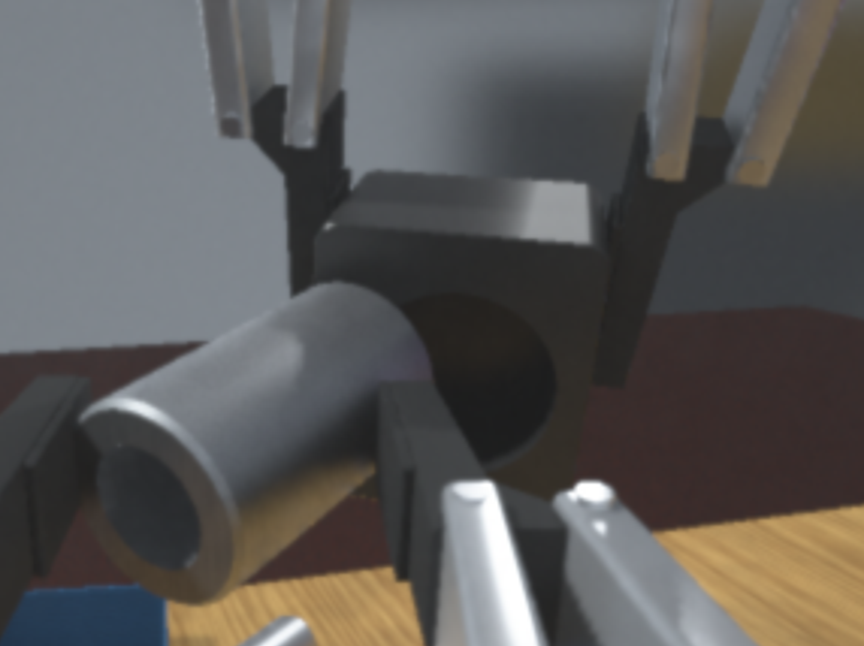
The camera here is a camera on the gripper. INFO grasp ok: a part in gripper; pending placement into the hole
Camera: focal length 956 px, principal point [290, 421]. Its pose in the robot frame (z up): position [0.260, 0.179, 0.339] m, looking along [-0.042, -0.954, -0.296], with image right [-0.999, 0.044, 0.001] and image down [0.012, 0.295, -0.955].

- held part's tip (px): [351, 370]
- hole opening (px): [452, 388]
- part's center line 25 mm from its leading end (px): [277, 420]
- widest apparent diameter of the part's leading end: 183 px
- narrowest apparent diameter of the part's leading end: 140 px
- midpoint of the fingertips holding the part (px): [235, 426]
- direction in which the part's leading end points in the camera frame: [0.58, -0.40, 0.71]
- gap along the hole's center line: 8.3 mm
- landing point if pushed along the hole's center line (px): [359, 354]

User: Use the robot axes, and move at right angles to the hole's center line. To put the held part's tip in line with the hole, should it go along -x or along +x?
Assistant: -x

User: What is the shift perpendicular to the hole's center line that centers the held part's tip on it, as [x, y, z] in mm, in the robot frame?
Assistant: [-18.8, 4.5, -6.3]

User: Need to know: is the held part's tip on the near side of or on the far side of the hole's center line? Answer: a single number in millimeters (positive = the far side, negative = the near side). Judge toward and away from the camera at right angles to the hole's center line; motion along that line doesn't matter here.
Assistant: -0.6

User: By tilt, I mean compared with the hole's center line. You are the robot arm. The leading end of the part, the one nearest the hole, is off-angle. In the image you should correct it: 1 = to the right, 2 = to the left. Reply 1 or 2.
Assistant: 2

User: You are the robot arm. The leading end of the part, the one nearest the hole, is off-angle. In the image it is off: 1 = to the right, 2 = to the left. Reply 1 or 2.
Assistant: 1

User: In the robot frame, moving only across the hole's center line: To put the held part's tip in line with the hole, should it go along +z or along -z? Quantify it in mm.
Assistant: 6.3 mm -z

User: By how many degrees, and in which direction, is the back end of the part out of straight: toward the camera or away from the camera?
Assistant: 6.6°, away from the camera
